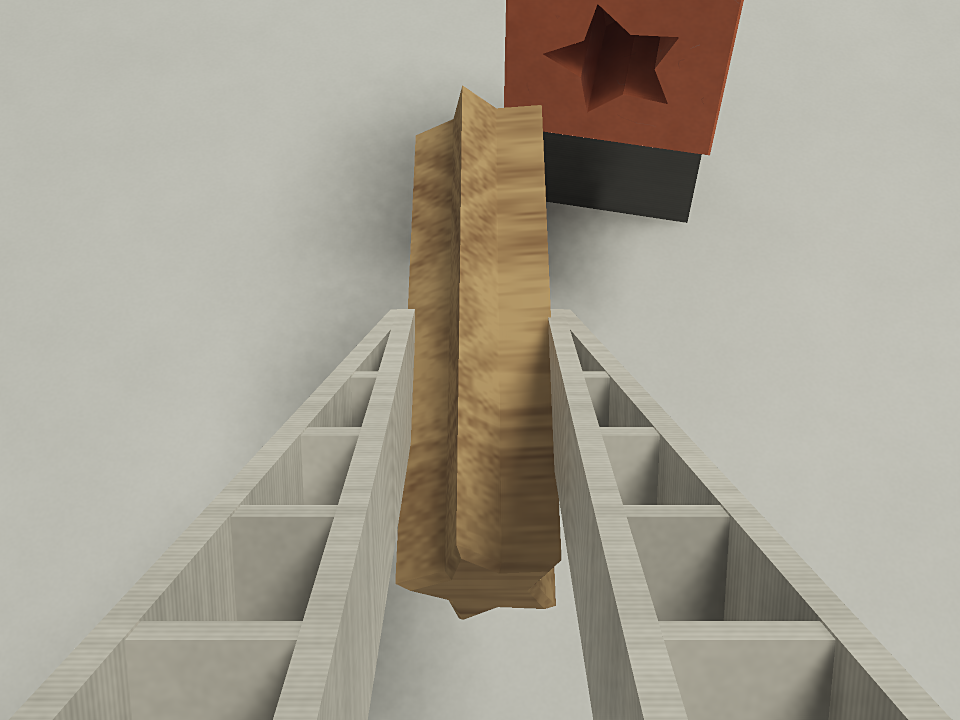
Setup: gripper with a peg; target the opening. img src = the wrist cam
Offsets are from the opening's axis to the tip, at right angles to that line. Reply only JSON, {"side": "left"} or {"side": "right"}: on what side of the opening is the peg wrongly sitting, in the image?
{"side": "left"}

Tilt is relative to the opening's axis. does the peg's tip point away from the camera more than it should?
yes

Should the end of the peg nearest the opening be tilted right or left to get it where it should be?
right

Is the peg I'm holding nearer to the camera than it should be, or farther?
It's farther than it should be.

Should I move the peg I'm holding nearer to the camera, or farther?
I should move it nearer.
